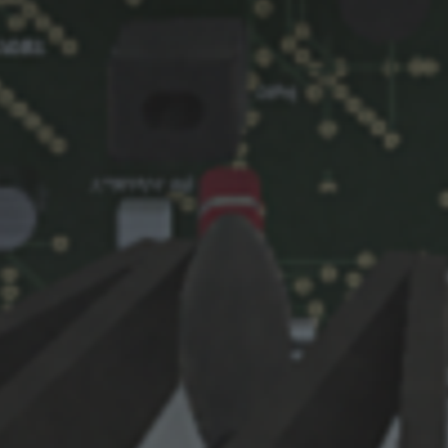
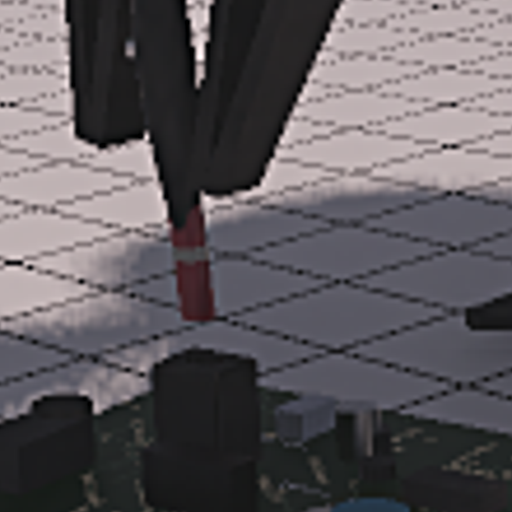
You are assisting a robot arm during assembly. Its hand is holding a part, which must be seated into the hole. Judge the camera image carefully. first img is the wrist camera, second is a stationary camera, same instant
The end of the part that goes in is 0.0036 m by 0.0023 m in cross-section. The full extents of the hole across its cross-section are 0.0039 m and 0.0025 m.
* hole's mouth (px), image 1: (172, 111)
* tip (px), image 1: (228, 185)
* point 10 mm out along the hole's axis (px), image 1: (156, 161)
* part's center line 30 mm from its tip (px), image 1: (237, 372)
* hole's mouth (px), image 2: (203, 360)
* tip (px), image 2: (198, 318)
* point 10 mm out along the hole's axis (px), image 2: (197, 256)
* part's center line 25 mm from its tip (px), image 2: (165, 58)
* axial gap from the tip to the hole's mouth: 2.5 mm
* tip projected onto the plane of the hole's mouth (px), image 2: (200, 343)
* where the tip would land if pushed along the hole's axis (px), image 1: (231, 172)
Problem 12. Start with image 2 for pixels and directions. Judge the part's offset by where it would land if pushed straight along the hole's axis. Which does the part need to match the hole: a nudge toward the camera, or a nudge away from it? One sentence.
It needs a nudge toward the camera.
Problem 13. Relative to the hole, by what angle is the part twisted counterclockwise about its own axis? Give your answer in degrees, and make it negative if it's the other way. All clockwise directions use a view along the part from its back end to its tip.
0.6
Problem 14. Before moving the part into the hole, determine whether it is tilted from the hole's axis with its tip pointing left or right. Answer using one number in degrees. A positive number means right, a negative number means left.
3.7
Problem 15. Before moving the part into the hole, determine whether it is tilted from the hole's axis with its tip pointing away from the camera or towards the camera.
towards
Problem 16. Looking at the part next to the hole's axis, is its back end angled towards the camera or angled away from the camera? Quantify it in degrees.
away, 3.2°
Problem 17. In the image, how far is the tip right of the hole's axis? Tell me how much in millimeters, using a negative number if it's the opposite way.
-0.2
